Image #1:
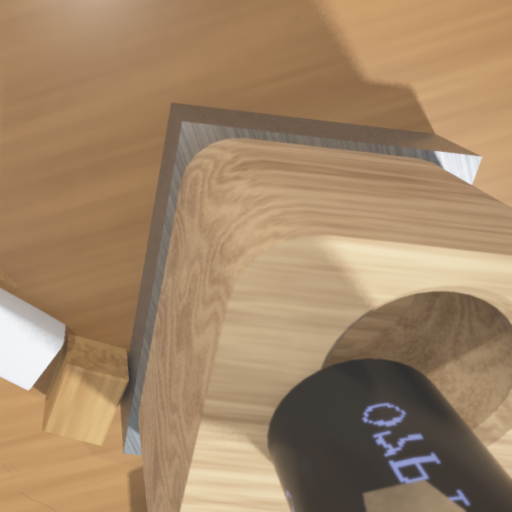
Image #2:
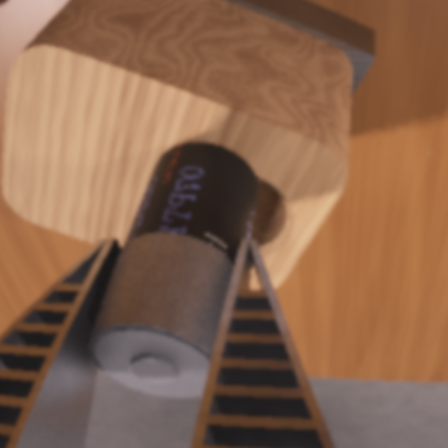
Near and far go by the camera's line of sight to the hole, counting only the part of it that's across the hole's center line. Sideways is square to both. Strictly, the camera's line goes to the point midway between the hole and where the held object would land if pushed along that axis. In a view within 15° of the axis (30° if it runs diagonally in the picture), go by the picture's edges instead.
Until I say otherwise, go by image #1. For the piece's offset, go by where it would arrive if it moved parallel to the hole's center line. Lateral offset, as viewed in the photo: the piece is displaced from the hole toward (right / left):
Left

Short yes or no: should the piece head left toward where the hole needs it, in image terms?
No

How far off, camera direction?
0.9 mm too far from the camera.

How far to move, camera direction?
0.9 mm toward the camera.

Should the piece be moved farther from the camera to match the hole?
No
